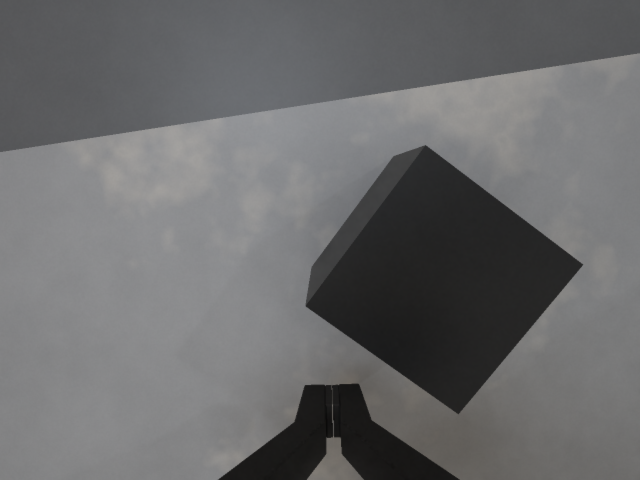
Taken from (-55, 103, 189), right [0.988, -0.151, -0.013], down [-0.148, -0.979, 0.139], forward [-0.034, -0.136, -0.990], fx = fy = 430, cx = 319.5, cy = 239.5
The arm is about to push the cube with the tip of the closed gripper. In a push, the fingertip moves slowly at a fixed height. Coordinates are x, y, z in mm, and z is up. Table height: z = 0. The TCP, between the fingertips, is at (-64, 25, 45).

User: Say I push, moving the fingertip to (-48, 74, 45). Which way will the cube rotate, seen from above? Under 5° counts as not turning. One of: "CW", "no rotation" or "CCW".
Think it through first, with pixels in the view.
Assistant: The push goes from (332, 399) to (356, 260).
In the view, it goes mostly up.
The center of mass is at (421, 266). Projected to the push's height, it's at (430, 274).
The push's line passes left of the center of mass.
Pushing up, left of the center of mass, turns it clockwise.
Answer: CW
